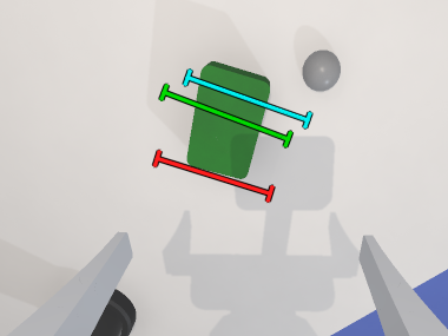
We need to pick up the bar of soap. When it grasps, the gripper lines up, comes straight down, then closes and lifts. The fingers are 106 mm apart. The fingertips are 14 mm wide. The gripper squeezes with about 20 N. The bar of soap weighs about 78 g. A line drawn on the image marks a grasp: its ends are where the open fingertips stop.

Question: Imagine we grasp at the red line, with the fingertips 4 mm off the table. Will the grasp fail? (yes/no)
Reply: yes
